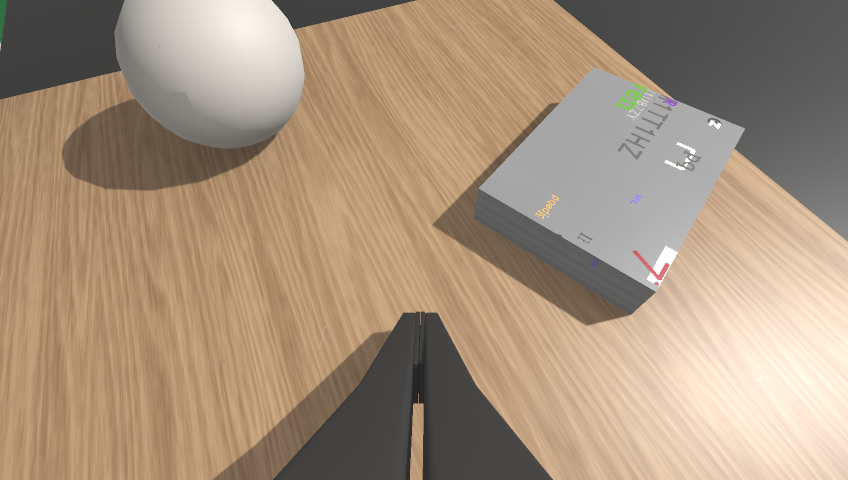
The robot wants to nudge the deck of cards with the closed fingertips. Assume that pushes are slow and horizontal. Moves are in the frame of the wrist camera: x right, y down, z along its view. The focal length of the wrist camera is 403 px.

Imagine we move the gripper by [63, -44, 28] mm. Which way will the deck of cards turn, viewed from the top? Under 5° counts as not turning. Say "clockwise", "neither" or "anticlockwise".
neither

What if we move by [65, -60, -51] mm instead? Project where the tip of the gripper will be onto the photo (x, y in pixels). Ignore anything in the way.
[718, 104]

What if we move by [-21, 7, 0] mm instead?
[359, 348]
